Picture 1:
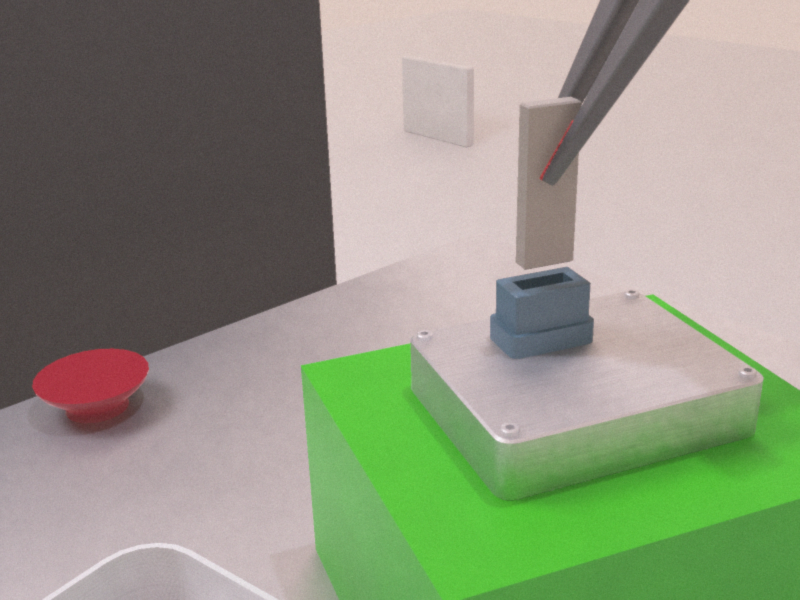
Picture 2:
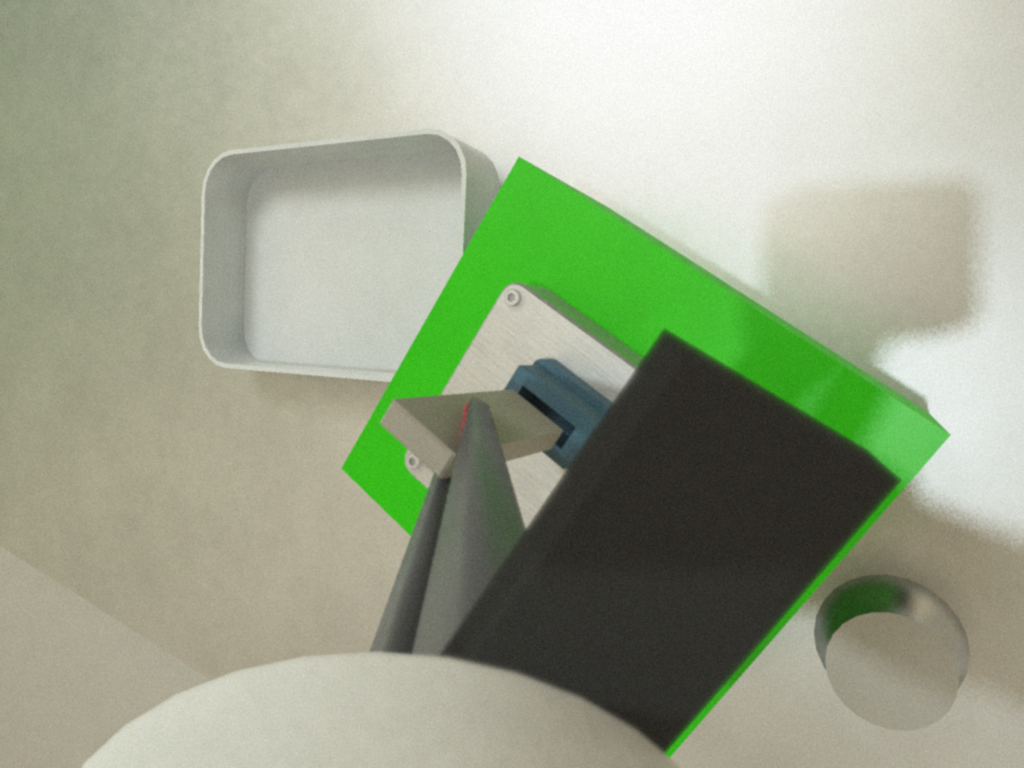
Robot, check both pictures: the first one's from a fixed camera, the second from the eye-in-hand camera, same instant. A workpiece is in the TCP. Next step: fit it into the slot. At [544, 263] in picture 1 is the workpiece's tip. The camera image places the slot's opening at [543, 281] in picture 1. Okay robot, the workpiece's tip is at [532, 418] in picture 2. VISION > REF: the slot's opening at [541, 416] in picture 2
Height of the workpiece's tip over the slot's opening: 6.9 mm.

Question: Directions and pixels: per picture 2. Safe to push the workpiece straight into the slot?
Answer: Yes. It's lined up and straight, so guide it straight in.
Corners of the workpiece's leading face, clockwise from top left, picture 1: [518, 264], [563, 256], [570, 261], [525, 270]
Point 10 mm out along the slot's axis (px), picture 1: [544, 255]
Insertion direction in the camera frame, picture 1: [0.03, 0.91, 0.42]
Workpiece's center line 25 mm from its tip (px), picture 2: [490, 426]
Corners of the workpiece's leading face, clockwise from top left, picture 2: [513, 392], [561, 430], [551, 445], [504, 407]
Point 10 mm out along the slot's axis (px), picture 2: [527, 419]
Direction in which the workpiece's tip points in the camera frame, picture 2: [0.46, -0.03, 0.89]
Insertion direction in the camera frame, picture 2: [0.46, -0.03, 0.89]
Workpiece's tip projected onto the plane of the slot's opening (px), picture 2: [542, 417]
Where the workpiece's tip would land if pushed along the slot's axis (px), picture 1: [543, 280]
